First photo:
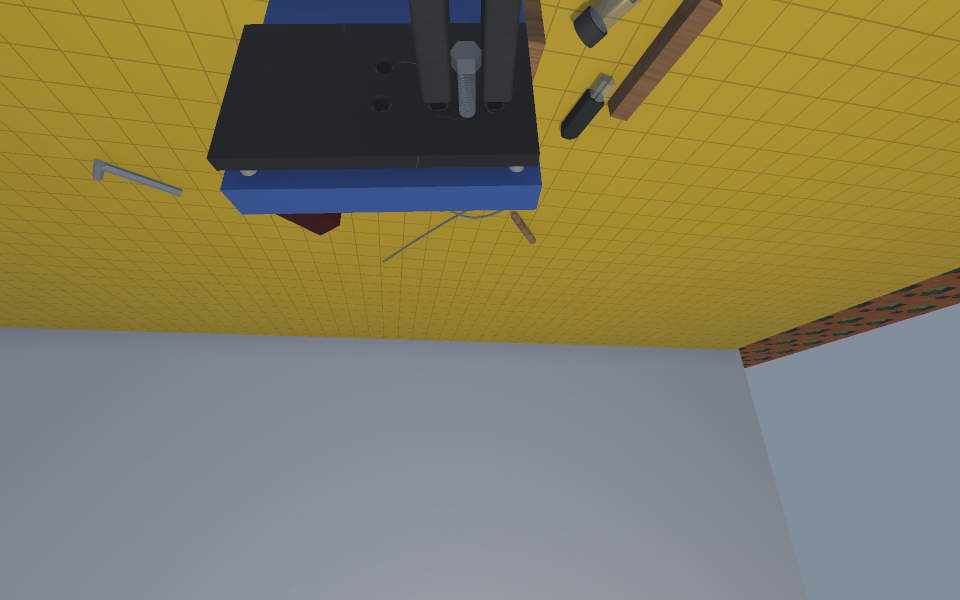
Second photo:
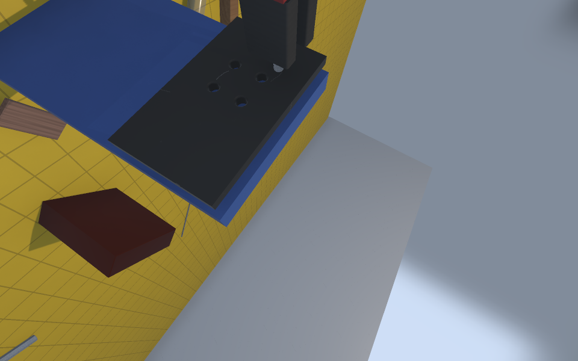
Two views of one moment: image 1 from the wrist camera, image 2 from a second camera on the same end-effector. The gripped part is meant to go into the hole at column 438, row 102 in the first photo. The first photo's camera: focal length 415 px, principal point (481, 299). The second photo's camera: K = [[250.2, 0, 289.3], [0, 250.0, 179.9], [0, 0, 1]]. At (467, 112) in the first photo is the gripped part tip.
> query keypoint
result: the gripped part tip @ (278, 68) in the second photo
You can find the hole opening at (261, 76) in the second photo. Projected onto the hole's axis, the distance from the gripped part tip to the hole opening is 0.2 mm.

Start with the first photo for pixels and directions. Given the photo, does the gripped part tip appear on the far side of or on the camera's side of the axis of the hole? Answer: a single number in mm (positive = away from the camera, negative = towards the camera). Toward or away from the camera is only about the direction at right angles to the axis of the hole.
-5
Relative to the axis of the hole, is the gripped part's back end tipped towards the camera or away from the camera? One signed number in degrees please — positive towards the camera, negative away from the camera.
0
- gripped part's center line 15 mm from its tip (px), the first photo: (466, 67)
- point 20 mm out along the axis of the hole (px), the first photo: (431, 40)
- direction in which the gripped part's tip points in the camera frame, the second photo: [-0.01, 0.39, 0.92]
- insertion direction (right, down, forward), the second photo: [-0.01, 0.39, 0.92]
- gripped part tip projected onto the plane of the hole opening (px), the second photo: (278, 68)
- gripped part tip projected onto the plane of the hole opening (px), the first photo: (467, 112)
